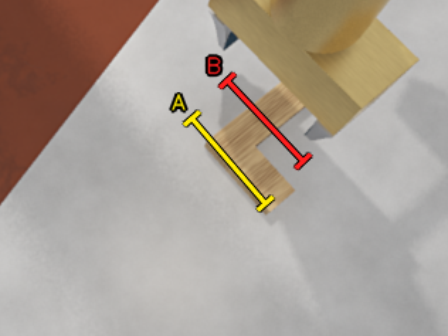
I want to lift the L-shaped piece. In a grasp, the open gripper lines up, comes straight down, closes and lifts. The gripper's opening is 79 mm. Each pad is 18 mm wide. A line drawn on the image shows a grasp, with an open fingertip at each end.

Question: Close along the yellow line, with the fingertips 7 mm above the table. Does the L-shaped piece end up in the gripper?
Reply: No.
